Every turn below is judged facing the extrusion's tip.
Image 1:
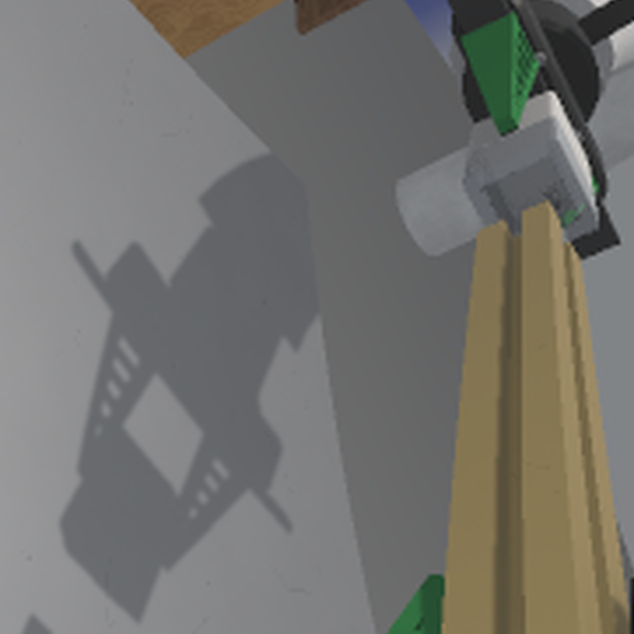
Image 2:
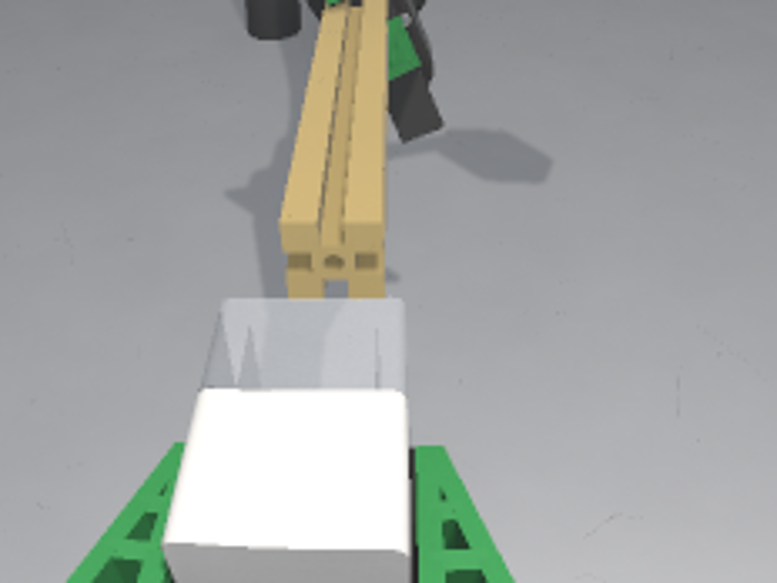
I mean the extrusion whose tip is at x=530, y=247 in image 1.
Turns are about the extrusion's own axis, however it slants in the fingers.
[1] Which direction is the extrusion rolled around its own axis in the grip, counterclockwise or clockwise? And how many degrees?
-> 21° clockwise
